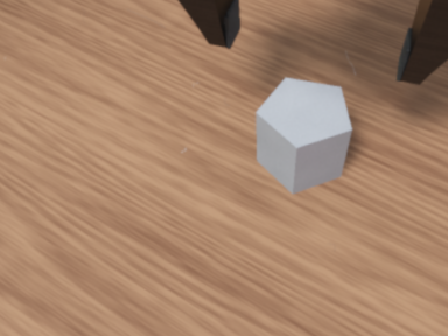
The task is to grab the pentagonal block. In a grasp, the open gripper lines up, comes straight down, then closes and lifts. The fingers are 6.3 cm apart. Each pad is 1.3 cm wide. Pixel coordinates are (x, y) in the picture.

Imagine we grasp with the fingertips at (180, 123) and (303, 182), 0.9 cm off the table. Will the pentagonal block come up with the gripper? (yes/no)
no
